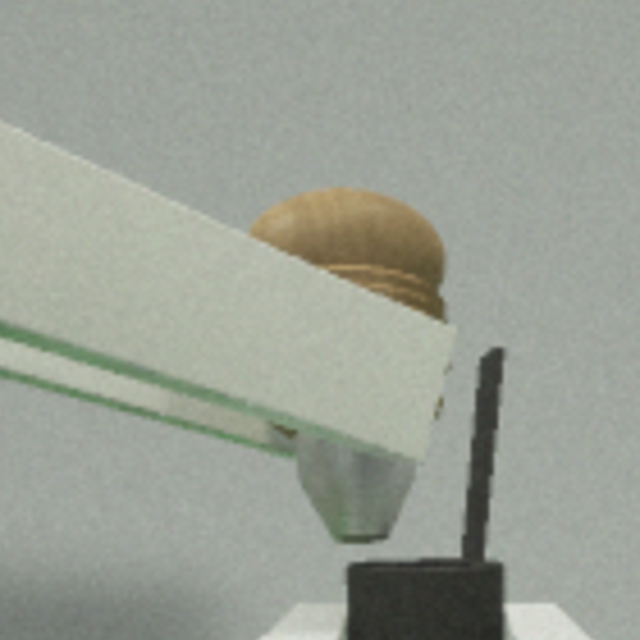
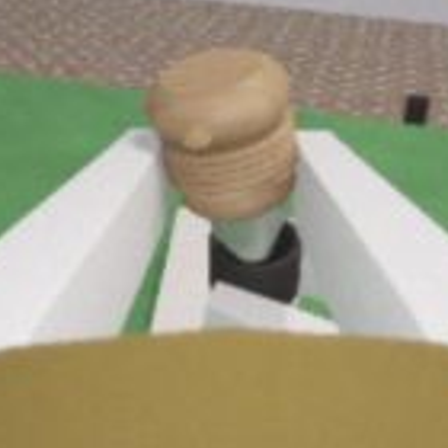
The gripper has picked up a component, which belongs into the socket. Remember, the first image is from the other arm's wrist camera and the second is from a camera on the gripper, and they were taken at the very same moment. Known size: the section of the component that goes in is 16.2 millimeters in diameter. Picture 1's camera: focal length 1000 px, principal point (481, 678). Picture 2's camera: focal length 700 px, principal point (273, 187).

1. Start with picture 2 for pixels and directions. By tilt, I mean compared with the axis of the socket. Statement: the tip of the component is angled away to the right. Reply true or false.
true
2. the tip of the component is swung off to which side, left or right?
right
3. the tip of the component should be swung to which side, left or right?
left
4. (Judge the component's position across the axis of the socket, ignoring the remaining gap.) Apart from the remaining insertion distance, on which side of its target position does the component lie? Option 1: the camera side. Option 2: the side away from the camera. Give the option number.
1
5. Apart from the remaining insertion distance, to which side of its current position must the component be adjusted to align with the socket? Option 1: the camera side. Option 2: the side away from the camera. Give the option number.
2
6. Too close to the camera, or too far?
Too close.
